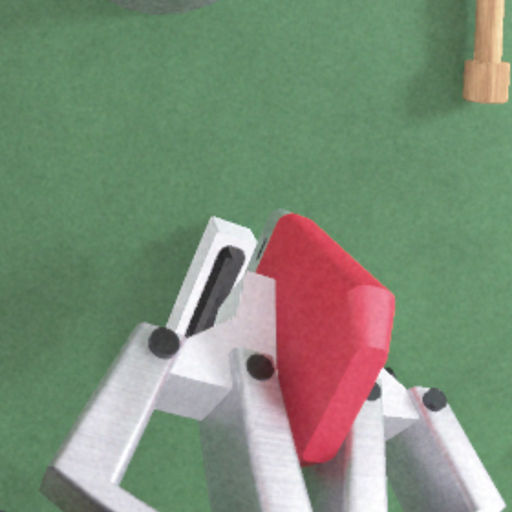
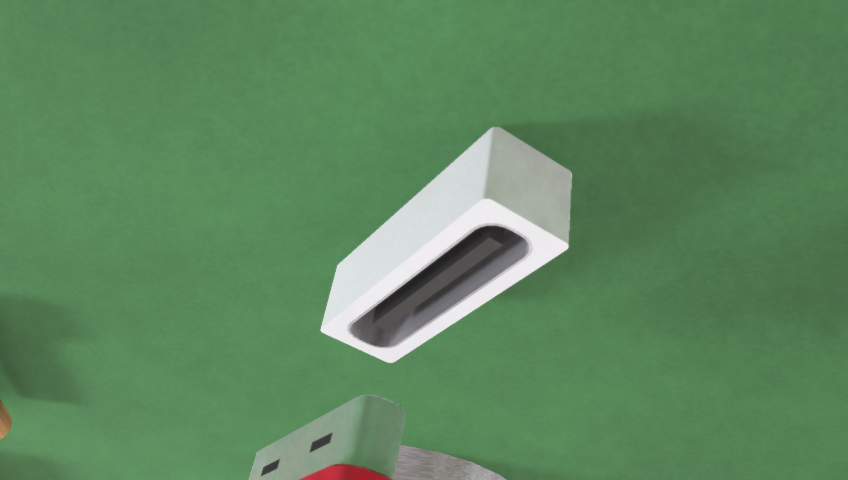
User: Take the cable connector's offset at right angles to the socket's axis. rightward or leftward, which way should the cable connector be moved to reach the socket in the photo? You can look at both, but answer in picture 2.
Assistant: rightward
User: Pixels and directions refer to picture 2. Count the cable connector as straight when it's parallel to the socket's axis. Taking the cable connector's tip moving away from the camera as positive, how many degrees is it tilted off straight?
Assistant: -3°
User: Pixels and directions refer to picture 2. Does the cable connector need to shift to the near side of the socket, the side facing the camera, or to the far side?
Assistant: near
